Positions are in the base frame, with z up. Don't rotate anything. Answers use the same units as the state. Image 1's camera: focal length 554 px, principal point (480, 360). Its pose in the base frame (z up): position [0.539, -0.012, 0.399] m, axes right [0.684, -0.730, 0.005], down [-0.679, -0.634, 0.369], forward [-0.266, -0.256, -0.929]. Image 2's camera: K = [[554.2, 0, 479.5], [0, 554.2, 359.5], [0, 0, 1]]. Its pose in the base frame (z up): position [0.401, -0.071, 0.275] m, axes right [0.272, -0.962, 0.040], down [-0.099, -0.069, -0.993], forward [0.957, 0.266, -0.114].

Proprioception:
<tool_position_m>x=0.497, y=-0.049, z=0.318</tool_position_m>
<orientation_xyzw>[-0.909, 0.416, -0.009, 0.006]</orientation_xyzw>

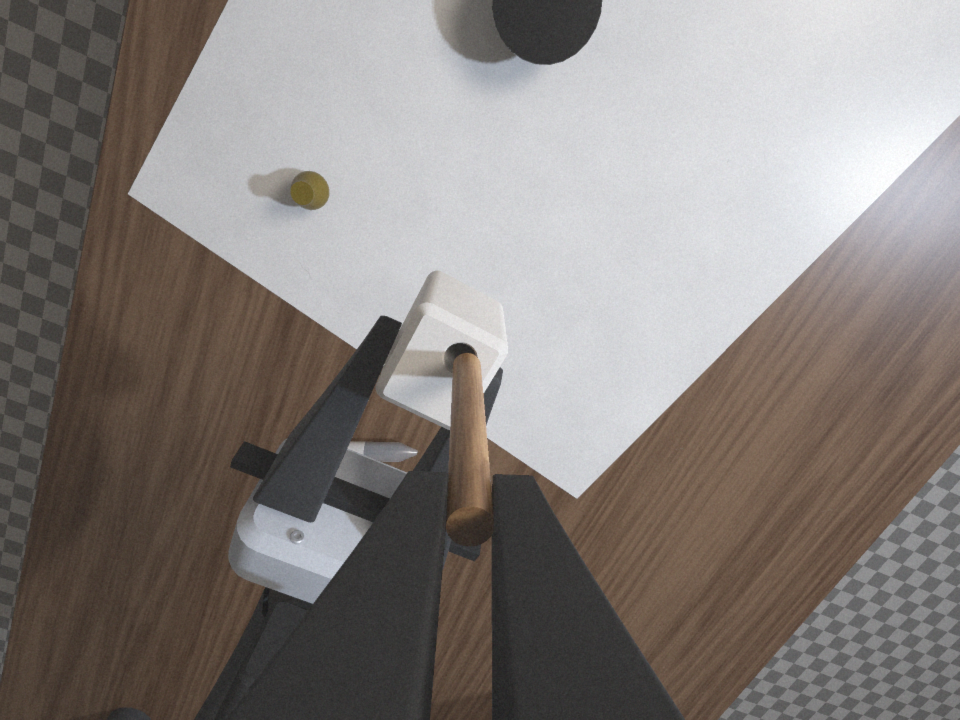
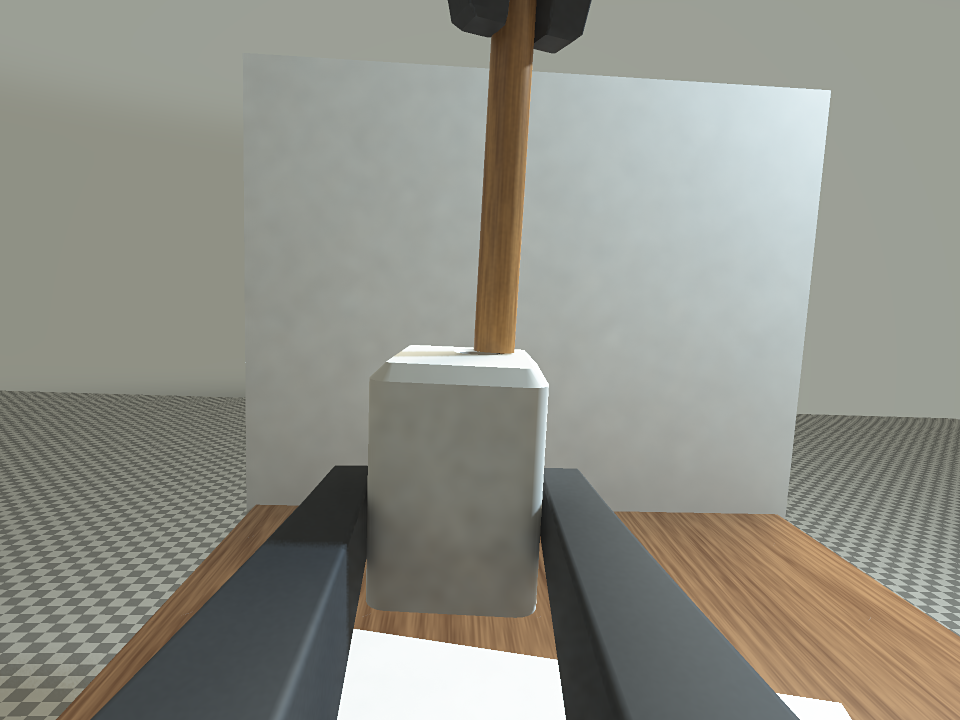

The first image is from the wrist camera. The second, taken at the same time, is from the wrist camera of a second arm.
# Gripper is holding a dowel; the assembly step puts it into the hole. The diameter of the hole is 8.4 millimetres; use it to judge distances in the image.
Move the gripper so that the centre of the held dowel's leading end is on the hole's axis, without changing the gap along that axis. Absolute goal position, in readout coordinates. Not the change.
x=0.497, y=-0.046, z=0.318
